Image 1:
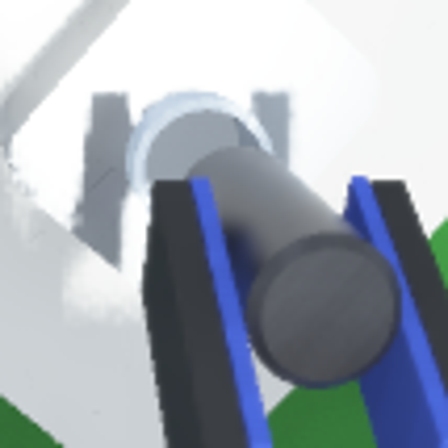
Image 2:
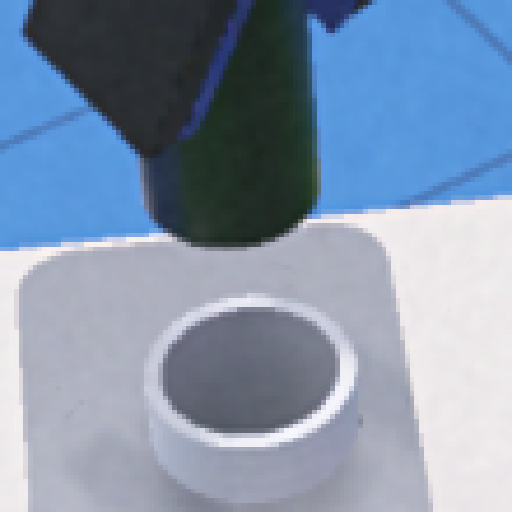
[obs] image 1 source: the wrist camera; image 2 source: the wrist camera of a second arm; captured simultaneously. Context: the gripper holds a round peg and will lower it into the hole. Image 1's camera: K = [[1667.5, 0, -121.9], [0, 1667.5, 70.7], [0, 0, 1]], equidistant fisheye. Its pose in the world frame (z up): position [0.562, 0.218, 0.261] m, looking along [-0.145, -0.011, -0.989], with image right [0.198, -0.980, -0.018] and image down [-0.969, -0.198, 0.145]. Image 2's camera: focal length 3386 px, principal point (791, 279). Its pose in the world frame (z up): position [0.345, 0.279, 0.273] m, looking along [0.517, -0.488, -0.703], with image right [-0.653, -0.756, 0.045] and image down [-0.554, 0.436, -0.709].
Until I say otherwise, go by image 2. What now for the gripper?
It's lined up and straight, so push it straight in.
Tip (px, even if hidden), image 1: (235, 206)
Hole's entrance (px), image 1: (204, 170)
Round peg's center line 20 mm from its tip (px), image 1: (272, 249)
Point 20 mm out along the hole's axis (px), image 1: (234, 205)
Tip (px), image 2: (233, 198)
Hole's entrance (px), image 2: (250, 370)
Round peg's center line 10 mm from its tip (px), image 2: (224, 110)
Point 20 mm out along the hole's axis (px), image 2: (234, 206)
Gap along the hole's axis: 2.10 cm
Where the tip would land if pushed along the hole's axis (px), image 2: (249, 370)
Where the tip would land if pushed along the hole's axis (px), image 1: (204, 170)
